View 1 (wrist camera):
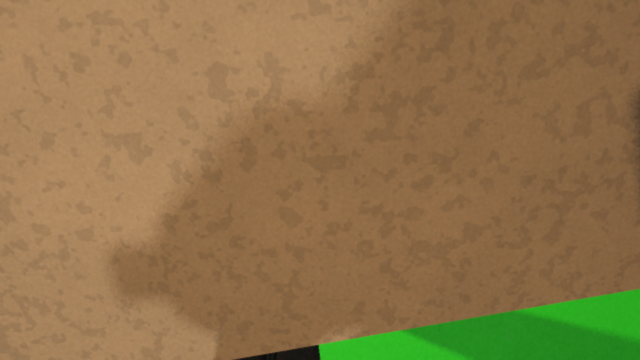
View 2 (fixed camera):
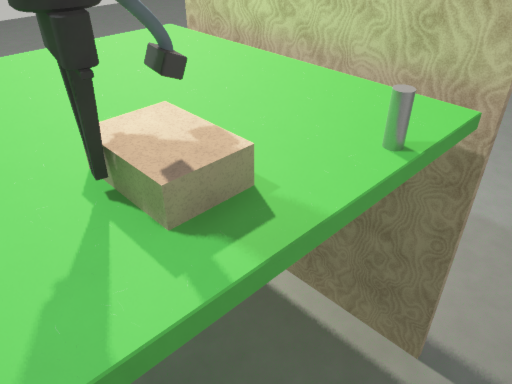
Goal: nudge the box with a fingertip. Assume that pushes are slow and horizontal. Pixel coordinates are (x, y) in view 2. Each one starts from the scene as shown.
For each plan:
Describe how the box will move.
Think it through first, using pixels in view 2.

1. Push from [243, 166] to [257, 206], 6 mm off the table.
Center of mass: [166, 156]
Looking along the push, its line passes 88 mm left of the center of mass.
Pushing on the left turns it clockwise.
Answer: It slides, and turns clockwise by about 15° (seen from above).

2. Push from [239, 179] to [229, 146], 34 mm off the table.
Center of mass: [166, 156]
Looking along the push, its line passes 71 mm right of the center of mass.
Pushing on the right turns it counterclockwise.
Answer: It slides, and turns counterclockwise by about 25° (seen from above).

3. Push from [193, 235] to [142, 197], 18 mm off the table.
Center of mass: [166, 156]
Looking along the push, its line passes 58 mm left of the center of mass.
Pushing on the left turns it clockwise.
Answer: It slides, and turns clockwise by about 20° (seen from above).

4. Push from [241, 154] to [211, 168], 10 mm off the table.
Center of mass: [166, 156]
Looking along the push, its line passes 34 mm left of the center of mass.
Pushing on the left turns it clockwise.
Answer: It slides, and turns clockwise by about 15° (seen from above).

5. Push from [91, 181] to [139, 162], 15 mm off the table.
Center of mass: [166, 156]
Looking along the push, its line passes 29 mm left of the center of mass.
Pushing on the left turns it clockwise.
Answer: It slides, and turns clockwise by about 20° (seen from above).
